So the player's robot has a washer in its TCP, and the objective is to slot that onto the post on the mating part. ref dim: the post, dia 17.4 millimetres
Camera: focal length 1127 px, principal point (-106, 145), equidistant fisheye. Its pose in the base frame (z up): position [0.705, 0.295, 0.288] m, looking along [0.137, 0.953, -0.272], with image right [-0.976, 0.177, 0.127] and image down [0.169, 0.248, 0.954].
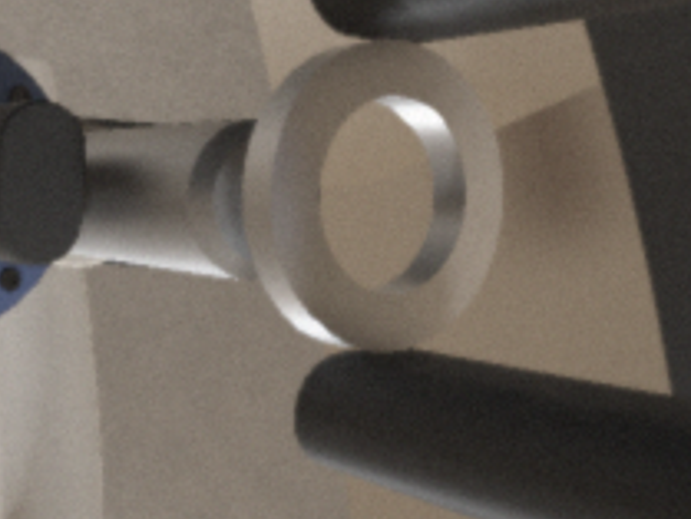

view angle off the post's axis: 34.2°
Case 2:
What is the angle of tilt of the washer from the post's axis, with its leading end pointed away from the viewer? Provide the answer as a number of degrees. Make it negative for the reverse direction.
0.4
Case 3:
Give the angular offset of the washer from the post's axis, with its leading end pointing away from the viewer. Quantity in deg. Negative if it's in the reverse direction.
0.4
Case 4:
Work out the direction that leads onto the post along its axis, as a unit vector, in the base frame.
[0.39, 0.88, -0.27]
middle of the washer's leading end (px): (365, 195)
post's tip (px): (266, 199)
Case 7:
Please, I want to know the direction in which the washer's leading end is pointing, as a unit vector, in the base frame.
[0.39, 0.88, -0.27]
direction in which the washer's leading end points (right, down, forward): [-0.26, 0.03, 0.97]
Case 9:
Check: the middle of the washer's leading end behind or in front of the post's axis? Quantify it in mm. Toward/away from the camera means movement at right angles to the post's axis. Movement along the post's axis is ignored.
behind, 11.0 mm
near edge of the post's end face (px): (213, 198)
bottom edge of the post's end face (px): (264, 263)
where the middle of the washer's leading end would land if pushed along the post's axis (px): (347, 194)
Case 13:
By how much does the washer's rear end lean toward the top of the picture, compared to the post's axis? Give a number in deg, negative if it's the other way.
0.0
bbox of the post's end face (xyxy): [213, 136, 316, 262]
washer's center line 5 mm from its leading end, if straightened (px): (394, 195)
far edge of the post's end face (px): (316, 200)
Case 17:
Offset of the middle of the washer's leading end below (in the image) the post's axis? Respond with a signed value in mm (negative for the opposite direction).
-0.8
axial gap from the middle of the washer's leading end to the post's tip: 3.1 mm
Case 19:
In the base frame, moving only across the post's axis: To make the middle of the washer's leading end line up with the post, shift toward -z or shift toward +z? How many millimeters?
-z, 0.3 mm
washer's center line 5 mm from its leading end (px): (394, 195)
